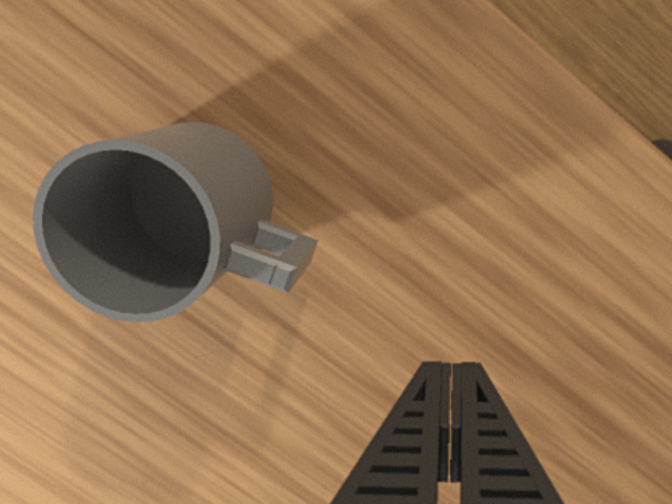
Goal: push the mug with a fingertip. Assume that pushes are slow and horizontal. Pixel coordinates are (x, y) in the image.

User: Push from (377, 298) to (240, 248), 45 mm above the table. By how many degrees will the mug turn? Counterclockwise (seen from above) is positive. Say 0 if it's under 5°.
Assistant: 0
